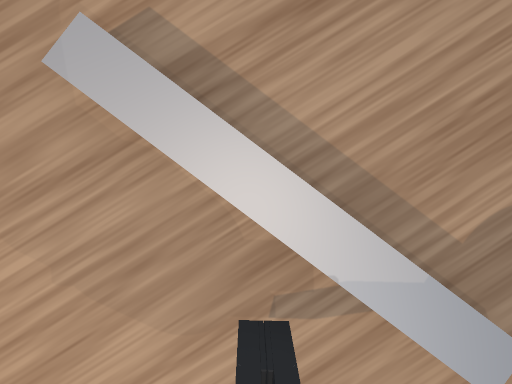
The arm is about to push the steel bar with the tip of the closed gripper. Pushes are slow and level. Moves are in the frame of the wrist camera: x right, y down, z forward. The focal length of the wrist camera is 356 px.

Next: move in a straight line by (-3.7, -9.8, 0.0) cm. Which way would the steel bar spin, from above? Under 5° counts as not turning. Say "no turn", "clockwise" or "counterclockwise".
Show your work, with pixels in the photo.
The push goes from (263, 329) to (186, 128).
In the photo, it goes mostly up.
The center of mass is at (285, 206).
The push's line passes left of the center of mass.
Pushing up, left of the center of mass, turns it clockwise.
Answer: clockwise
